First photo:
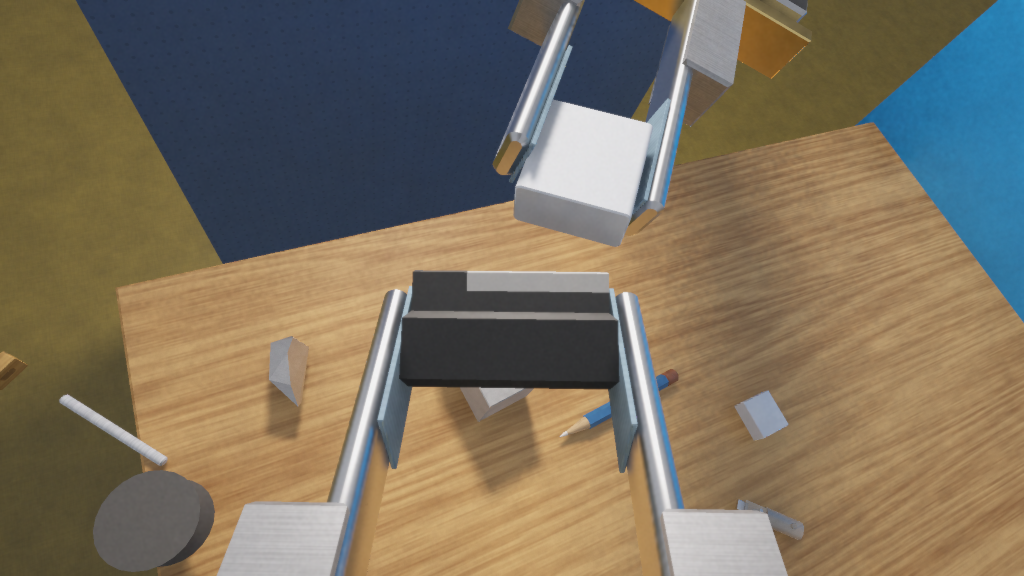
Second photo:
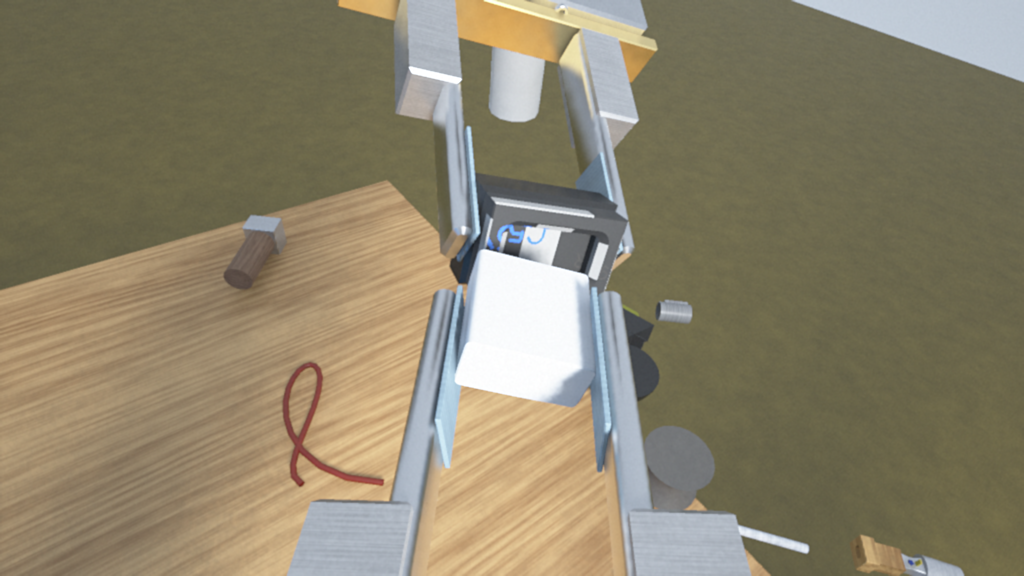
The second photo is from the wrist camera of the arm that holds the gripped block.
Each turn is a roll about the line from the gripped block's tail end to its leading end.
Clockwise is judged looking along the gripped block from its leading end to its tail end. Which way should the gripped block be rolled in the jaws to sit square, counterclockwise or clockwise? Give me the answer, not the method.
Clockwise
